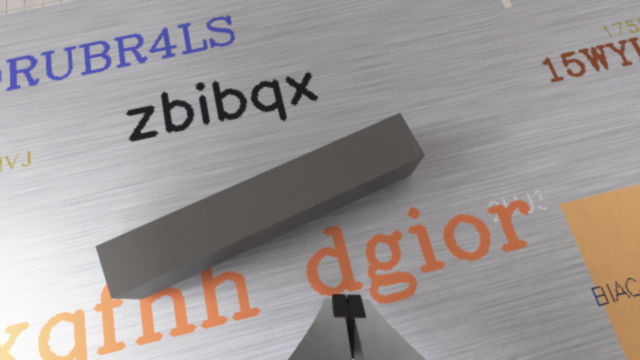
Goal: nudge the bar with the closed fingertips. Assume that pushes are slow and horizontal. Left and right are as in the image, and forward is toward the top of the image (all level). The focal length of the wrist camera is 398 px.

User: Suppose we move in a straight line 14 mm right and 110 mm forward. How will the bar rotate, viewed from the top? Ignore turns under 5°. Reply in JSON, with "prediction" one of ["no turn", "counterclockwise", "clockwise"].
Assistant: {"prediction": "counterclockwise"}

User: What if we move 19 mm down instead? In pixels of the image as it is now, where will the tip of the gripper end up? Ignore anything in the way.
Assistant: (343, 311)

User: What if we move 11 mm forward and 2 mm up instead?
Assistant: (345, 283)

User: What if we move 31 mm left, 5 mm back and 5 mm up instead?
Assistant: (263, 326)

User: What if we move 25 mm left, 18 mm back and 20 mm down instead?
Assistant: (286, 355)
